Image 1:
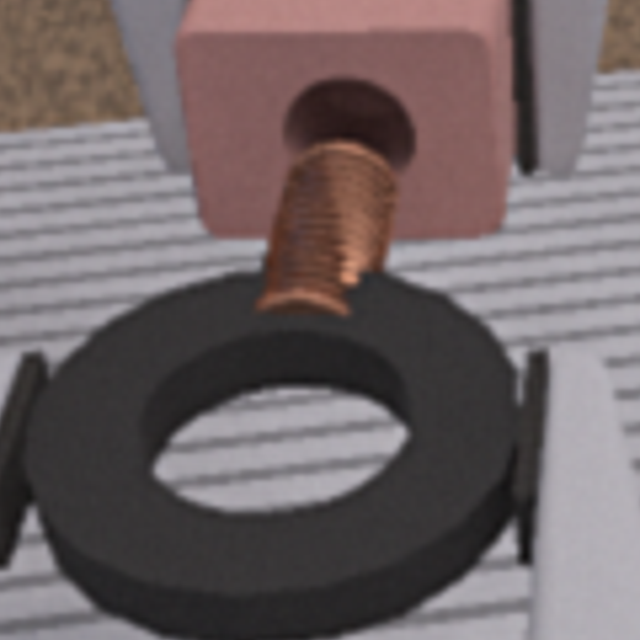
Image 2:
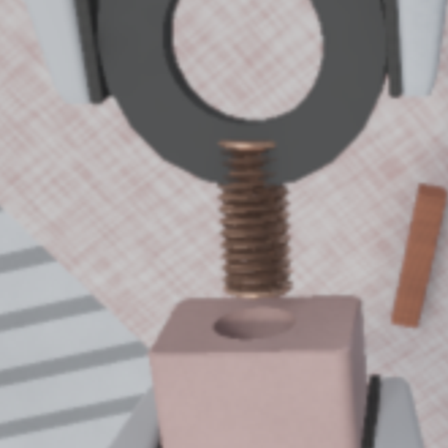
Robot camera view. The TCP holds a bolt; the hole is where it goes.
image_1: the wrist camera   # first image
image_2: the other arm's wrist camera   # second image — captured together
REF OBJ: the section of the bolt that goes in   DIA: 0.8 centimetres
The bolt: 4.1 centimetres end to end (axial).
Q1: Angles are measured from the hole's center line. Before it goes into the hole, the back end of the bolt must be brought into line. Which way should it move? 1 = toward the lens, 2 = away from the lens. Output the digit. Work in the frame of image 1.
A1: 1

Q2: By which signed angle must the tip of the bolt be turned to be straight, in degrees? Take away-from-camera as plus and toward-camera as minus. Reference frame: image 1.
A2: +7°

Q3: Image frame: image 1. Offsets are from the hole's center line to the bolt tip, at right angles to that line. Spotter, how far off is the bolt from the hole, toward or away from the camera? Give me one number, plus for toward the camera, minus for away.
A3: -2.3 mm

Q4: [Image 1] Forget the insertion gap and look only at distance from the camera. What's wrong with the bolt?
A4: Too far from the camera.

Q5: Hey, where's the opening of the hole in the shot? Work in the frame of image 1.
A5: (349, 136)

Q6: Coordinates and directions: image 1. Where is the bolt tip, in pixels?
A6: (343, 187)

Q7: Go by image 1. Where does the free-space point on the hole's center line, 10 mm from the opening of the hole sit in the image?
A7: (332, 209)

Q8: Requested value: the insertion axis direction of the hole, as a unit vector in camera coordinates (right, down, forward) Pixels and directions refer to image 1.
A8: [0.00, -0.59, 0.81]

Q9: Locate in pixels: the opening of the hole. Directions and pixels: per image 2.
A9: (254, 323)

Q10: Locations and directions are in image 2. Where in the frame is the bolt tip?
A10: (258, 290)

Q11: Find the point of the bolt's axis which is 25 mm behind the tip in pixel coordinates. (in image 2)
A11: (247, 55)

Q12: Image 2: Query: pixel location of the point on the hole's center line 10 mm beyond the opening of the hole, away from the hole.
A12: (245, 236)

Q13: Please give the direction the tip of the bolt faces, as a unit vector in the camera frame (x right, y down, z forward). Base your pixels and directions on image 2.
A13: [-0.02, 0.94, 0.35]

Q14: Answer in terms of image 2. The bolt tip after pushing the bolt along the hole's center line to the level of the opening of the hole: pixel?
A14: (260, 315)

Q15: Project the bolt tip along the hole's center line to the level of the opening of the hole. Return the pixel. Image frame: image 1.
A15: (348, 165)
